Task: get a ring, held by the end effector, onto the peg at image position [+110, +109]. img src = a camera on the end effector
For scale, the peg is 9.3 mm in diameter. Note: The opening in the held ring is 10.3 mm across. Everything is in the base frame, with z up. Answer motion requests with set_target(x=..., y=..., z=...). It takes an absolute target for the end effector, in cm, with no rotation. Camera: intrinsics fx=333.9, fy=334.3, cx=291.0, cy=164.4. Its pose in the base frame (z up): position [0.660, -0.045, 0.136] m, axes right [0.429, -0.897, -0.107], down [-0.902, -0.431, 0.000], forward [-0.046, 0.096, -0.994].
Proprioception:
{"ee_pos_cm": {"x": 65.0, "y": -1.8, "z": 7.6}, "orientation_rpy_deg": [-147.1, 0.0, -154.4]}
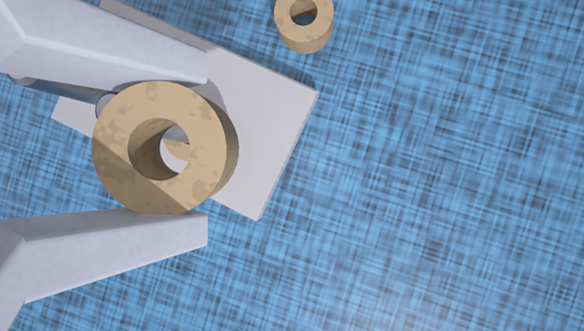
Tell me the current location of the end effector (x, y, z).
{"x": 65.0, "y": -1.8, "z": 7.6}
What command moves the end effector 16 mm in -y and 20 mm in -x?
set_target(x=63.0, y=-3.4, z=7.6)
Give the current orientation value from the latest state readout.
[-147.1, 0.0, -154.4]
